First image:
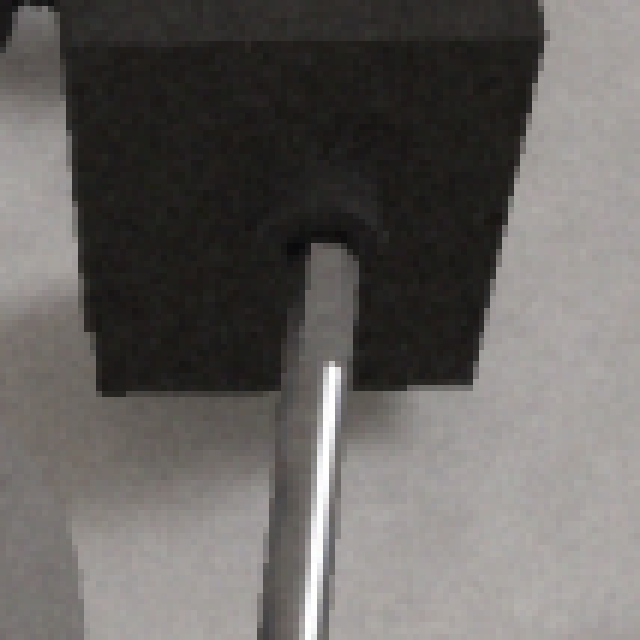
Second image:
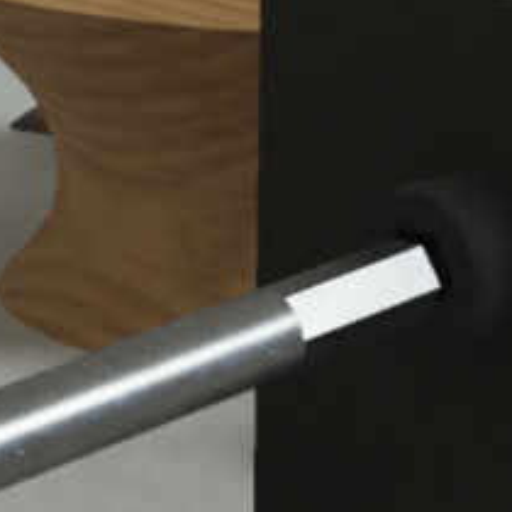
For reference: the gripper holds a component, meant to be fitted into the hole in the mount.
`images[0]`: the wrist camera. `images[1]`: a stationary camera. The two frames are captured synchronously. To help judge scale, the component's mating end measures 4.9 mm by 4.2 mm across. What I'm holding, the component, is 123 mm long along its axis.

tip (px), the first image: (326, 256)
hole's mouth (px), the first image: (318, 250)
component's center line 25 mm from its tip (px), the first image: (298, 571)
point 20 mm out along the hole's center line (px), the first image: (334, 478)
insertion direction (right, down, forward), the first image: [-0.04, -0.90, 0.43]
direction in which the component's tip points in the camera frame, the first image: [0.09, -0.96, 0.28]
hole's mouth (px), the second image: (413, 274)
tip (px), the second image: (414, 276)
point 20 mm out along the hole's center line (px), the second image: (156, 335)
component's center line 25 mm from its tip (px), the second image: (50, 419)
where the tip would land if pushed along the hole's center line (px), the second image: (421, 275)
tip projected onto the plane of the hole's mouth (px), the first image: (326, 250)
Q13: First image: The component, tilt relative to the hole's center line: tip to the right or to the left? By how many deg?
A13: right, 8.2°
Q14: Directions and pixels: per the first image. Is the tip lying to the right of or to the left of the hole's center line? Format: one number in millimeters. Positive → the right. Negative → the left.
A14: 0.6
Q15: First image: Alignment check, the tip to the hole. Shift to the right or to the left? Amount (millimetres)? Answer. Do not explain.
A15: left, 0.6 mm
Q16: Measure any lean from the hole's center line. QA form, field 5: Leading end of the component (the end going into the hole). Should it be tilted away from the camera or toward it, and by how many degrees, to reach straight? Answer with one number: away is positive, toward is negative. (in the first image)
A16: 8.6°
